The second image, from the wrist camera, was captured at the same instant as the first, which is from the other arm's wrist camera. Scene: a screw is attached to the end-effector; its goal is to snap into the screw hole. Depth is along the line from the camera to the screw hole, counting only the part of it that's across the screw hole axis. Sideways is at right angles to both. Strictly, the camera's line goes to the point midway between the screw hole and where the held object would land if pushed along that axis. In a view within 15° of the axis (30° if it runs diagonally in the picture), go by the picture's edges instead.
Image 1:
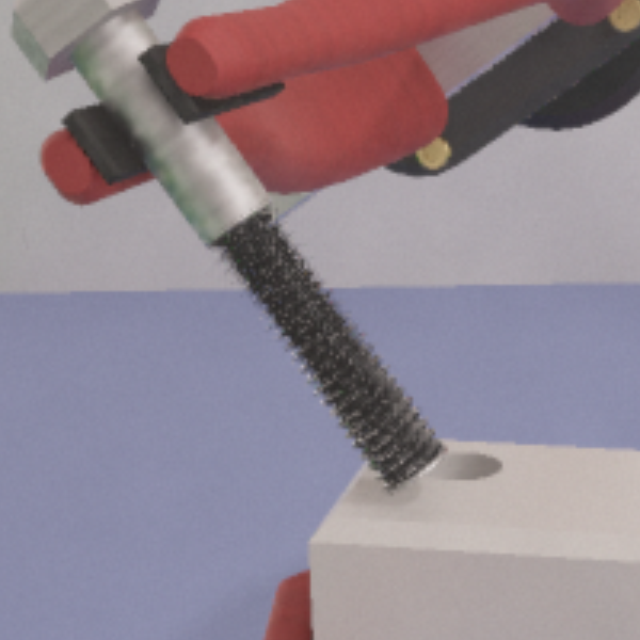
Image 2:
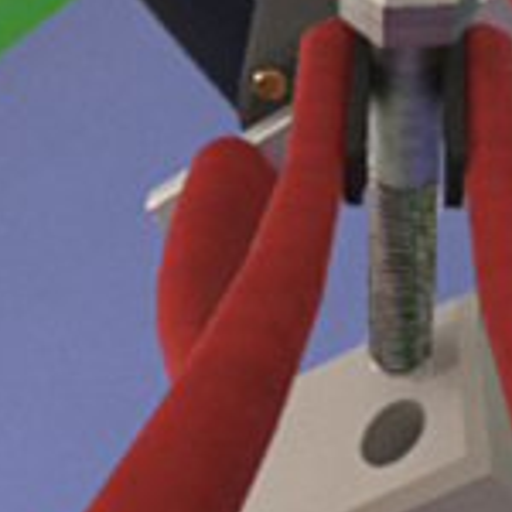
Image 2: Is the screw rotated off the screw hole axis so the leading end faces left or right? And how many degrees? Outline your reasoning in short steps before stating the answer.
Leading end at [398, 354]
30 mm back along its center line: [407, 86]
If it were straight, that would be at [191, 137]
The difference has a component of 185.0 px right
At about 12.5 px/mm, that's 185.0 / 12.5 = 14.8 mm
Its back end leans asin(14.8 / 30) = 30° that way, so its leading end points left
Answer: 30° left
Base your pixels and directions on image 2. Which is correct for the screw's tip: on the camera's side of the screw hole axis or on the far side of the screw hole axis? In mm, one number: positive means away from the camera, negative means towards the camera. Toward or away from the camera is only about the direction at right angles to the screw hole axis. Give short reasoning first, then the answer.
Image 2: leading end at [398, 354], screw hole at [392, 432]
Image 1: leading end at [418, 472], screw hole at [459, 465]
Let g be the gap along the axis, d the offset away from image 2's camera, and s the offset to the right in image 2
s ≈ 5.1 mm
In image 2 it looks 4.3 mm out along the axis: 0.78 g + 0.62 d - 0.01 s = 4.3
In image 1 it looks -0.5 mm out along the axis: 0.94 g - 0.31 d - 0.11 s = -0.5
Solving: g = 1.7 mm, d = 4.9 mm
Answer: 4.9
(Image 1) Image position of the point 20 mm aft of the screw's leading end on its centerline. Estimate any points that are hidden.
[256, 247]
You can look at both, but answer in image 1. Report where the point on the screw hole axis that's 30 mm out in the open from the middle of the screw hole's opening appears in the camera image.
[456, 68]
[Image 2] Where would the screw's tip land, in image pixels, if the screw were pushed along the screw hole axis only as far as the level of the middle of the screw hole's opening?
[409, 365]
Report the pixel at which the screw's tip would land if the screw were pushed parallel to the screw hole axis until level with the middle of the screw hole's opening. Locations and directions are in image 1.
[419, 494]
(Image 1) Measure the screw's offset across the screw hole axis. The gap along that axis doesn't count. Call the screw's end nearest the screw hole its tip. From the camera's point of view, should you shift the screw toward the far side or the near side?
The far side
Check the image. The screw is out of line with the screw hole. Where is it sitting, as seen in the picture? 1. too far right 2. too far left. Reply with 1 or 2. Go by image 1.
2
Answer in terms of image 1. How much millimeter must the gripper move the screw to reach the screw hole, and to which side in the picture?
3.2 mm to the right
